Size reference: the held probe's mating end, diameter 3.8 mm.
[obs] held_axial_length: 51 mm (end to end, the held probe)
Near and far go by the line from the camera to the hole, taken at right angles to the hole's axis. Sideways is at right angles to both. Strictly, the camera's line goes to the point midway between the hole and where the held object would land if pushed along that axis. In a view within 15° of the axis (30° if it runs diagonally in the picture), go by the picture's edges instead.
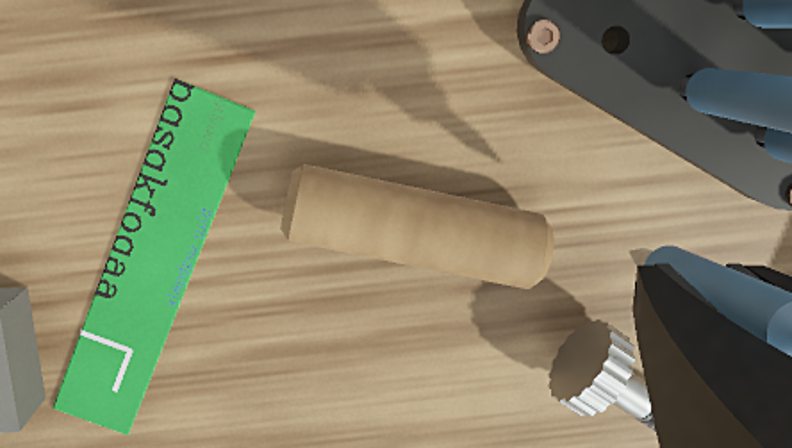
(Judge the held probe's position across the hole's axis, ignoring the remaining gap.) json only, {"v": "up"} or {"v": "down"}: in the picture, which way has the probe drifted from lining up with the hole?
{"v": "down"}
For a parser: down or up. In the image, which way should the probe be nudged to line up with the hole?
up
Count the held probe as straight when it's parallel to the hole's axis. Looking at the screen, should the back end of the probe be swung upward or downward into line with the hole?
downward
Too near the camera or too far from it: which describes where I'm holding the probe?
Too far from it.
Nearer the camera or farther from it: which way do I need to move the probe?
Nearer the camera.
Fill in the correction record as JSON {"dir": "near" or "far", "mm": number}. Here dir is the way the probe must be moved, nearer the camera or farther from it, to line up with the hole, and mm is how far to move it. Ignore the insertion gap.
{"dir": "near", "mm": 15.5}
